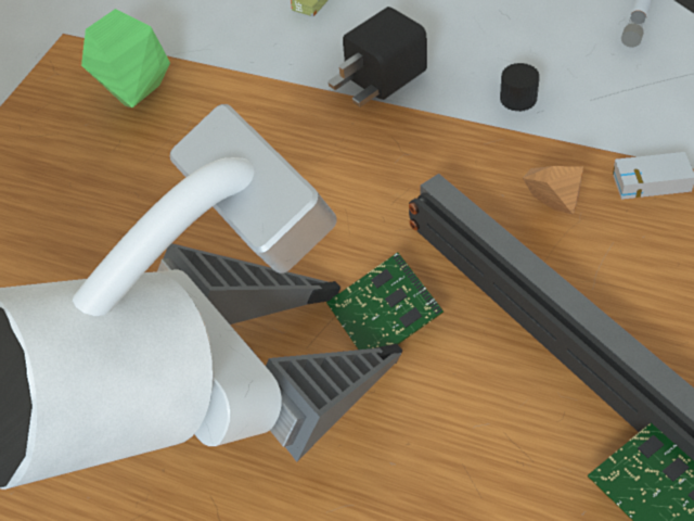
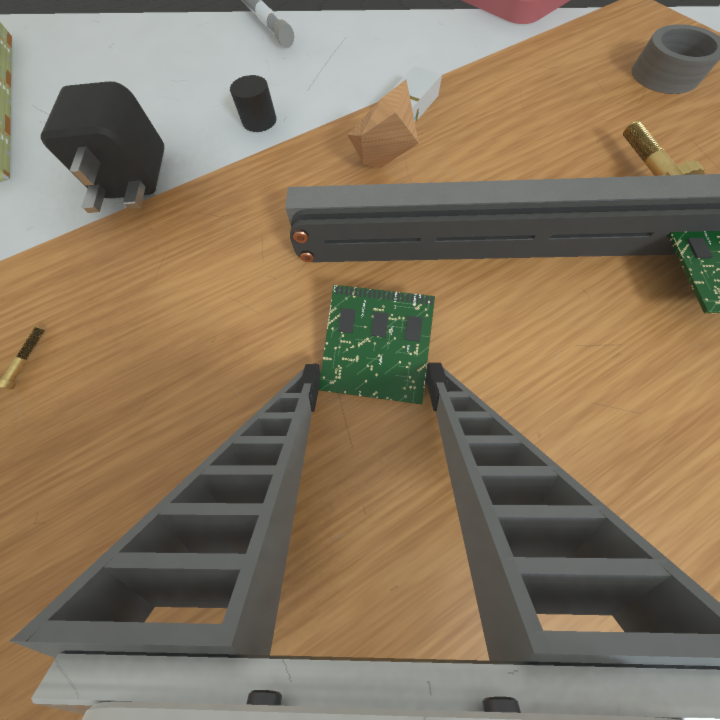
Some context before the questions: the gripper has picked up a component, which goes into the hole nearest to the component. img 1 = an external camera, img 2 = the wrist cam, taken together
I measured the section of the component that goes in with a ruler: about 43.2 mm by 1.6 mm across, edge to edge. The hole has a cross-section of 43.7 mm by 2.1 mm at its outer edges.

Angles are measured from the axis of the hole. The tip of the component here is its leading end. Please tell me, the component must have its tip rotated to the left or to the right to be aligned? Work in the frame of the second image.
To the left.

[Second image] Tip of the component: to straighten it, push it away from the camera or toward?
Away

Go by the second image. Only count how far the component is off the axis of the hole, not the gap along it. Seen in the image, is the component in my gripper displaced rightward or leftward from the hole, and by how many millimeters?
Rightward, 5 mm

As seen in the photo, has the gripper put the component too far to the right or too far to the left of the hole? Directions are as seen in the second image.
It has put it too far to the right.

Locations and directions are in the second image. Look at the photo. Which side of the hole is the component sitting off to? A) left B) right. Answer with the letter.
B
